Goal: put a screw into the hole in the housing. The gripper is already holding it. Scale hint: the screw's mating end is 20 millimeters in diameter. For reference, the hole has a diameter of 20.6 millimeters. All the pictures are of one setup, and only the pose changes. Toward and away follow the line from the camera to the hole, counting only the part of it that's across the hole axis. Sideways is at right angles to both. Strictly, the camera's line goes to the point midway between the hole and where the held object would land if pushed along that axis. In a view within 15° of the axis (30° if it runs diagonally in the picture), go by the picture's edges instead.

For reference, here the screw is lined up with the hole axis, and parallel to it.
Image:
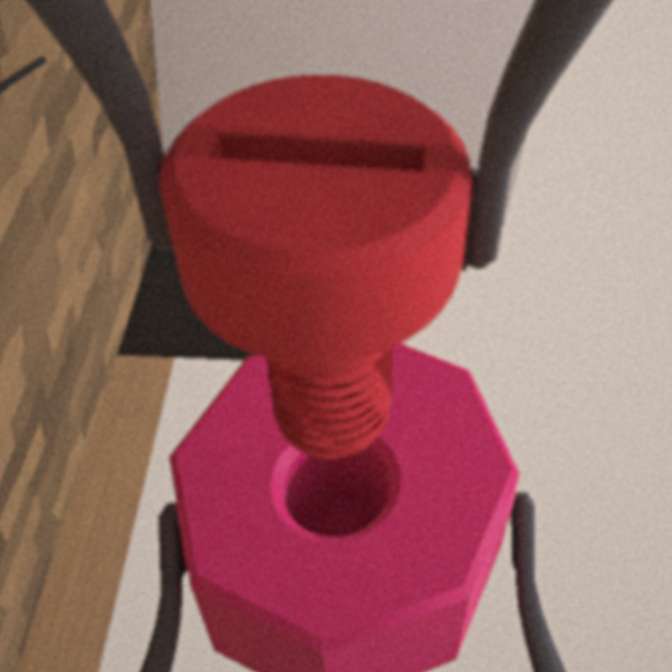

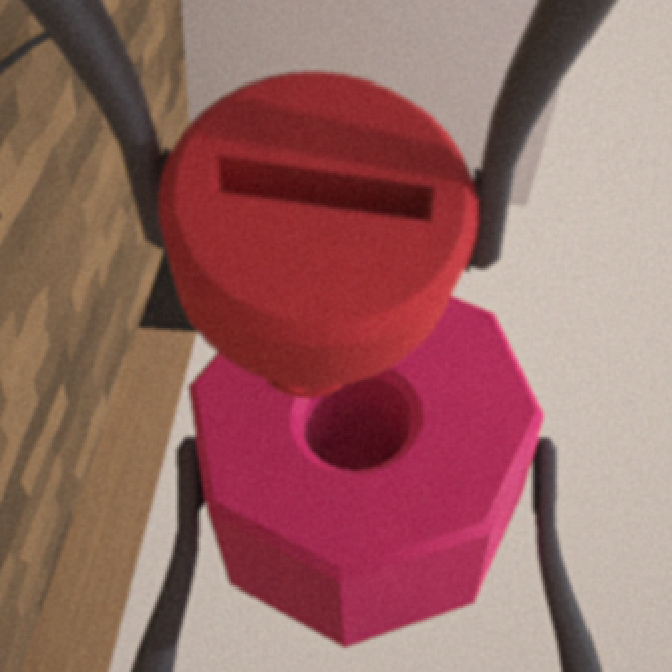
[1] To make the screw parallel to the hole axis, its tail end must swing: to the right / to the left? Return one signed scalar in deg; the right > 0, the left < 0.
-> -4.6
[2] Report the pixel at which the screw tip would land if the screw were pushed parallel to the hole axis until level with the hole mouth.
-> (311, 391)

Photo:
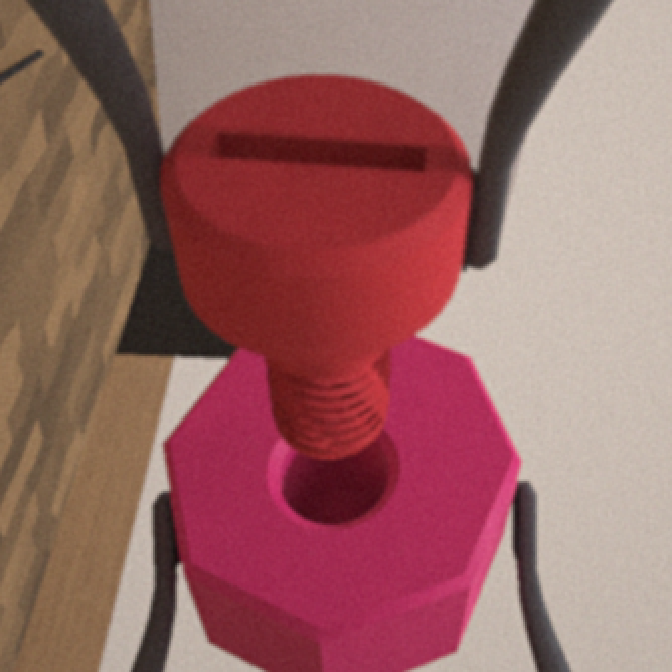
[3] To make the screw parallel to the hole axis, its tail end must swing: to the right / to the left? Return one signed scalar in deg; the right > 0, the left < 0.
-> -0.4
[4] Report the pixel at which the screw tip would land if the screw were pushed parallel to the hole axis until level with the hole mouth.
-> (334, 467)

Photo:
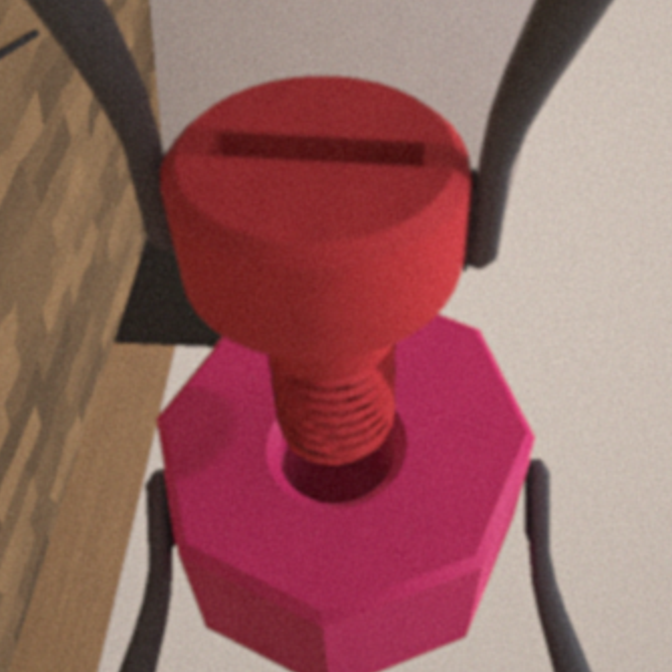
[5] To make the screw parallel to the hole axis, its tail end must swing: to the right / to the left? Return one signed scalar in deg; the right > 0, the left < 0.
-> +0.5
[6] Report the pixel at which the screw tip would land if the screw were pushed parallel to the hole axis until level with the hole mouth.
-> (338, 442)

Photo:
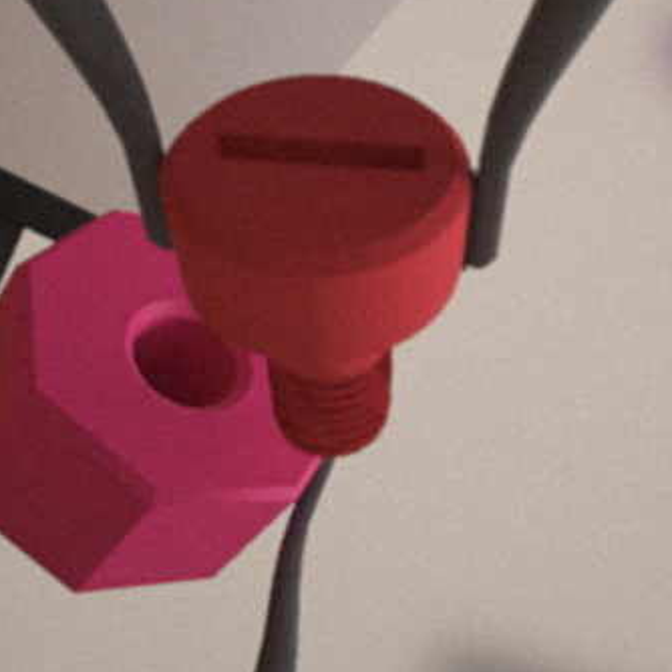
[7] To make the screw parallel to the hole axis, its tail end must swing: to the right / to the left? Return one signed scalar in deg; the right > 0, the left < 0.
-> +27.2
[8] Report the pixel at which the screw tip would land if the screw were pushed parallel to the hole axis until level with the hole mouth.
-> (282, 459)

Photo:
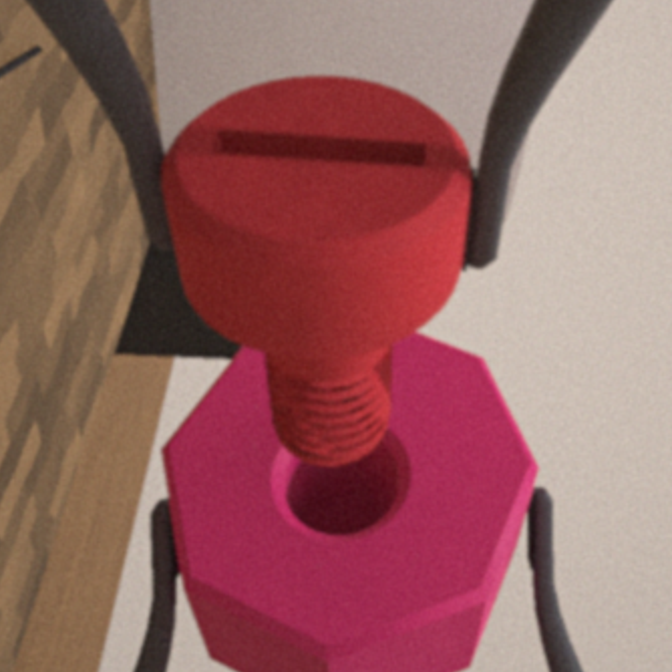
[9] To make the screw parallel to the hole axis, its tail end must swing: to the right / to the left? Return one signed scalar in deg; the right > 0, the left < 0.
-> -0.3
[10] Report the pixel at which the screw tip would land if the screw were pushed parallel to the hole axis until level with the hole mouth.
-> (334, 457)

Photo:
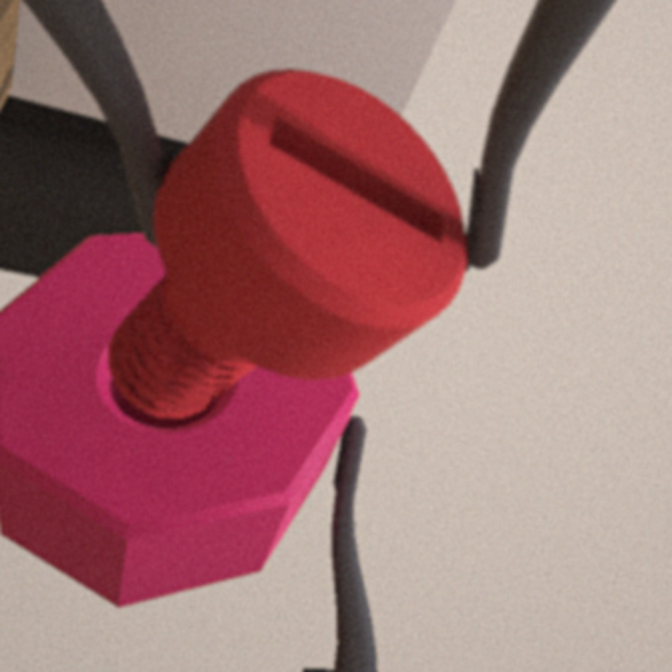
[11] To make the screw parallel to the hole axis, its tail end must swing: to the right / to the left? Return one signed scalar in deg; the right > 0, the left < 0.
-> -20.9
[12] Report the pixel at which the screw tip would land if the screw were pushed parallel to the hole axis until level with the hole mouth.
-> (158, 406)

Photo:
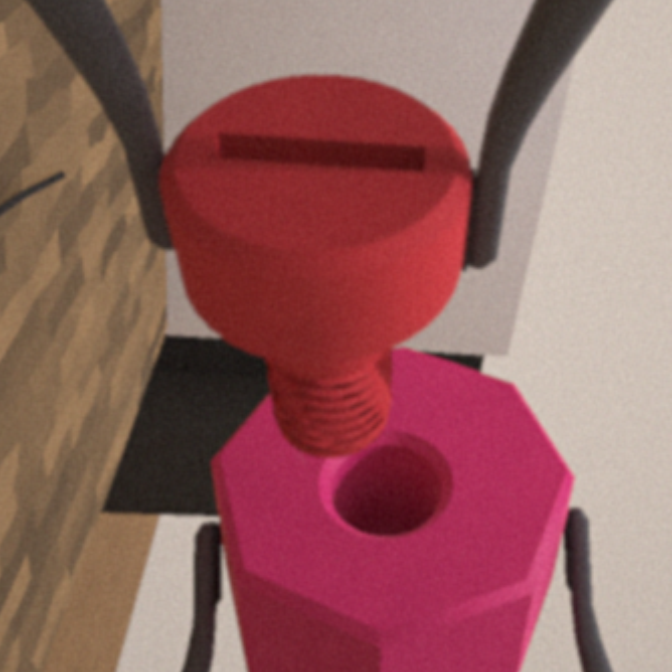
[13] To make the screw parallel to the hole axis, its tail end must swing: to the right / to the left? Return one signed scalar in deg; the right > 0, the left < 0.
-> +0.6
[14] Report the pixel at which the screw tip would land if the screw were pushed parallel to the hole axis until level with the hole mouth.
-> (334, 480)
